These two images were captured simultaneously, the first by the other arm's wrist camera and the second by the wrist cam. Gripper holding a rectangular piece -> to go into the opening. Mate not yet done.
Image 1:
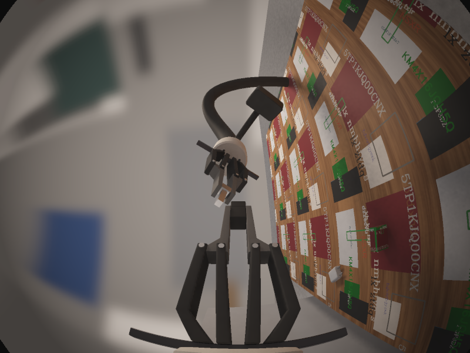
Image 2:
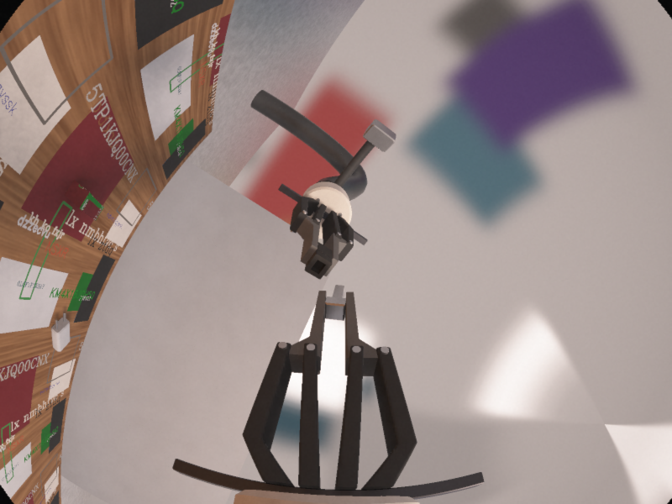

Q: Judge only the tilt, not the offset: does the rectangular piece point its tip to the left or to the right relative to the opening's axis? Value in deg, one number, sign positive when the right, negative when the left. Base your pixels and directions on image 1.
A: -10

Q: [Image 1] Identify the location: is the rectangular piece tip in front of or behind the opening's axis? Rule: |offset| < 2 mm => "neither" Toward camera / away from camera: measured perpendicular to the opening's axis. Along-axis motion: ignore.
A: behind

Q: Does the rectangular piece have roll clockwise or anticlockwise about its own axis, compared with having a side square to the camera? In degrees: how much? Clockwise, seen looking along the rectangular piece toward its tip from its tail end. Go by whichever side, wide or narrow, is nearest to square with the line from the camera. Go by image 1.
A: Unclear from this view: probably between 3 degrees anticlockwise and 37 degrees anticlockwise. A closer look or another angle would help.

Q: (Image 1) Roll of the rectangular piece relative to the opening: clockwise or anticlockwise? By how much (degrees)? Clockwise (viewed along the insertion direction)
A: anticlockwise, 33 degrees

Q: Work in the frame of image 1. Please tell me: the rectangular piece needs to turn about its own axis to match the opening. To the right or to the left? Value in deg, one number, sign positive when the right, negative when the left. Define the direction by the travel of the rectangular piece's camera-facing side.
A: -33
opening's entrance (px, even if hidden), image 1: (238, 208)
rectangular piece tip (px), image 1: (218, 203)
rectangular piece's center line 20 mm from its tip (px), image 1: (222, 193)
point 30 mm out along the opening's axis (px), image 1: (238, 192)
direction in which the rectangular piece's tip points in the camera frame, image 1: [-0.17, 0.49, -0.86]
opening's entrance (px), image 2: (318, 267)
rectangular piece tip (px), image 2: (339, 290)
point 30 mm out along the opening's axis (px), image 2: (316, 288)
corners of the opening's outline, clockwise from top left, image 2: (317, 259), (326, 264), (318, 274), (310, 269)
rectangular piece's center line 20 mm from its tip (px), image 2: (336, 304)
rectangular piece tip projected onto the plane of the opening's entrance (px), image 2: (339, 282)
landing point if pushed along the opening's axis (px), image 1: (217, 209)

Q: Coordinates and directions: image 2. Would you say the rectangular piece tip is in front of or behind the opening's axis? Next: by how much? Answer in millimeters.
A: behind, 14 mm

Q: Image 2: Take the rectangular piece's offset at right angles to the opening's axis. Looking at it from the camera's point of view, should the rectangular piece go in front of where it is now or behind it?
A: front

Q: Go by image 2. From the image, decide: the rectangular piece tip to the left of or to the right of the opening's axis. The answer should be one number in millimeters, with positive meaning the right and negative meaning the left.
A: +17
